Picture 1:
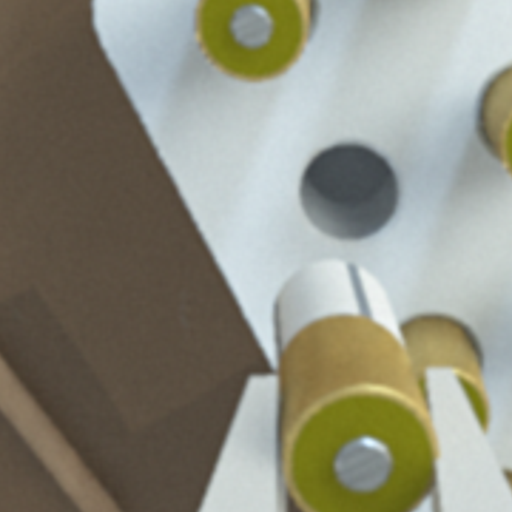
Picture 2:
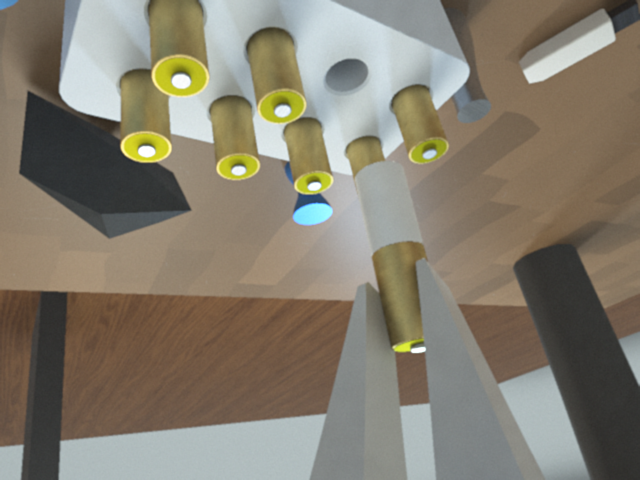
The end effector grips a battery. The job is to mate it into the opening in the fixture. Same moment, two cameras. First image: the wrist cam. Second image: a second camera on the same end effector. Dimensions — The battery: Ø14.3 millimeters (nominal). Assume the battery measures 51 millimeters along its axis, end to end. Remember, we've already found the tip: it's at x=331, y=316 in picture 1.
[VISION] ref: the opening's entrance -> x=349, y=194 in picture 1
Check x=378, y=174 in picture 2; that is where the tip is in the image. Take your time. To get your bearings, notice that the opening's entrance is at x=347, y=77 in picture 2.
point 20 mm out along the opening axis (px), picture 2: x=360, y=123
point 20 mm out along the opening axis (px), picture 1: x=351, y=226
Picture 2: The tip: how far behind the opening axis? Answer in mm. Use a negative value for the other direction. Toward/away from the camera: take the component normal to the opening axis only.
-6.0
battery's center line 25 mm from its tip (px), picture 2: x=397, y=253
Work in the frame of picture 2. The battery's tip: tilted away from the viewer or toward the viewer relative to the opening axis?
toward
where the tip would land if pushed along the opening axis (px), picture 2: x=347, y=64
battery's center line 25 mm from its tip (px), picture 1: x=344, y=378
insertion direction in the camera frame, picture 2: [-0.18, -0.87, 0.45]
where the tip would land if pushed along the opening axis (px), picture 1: x=330, y=228
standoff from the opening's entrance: 44.4 mm
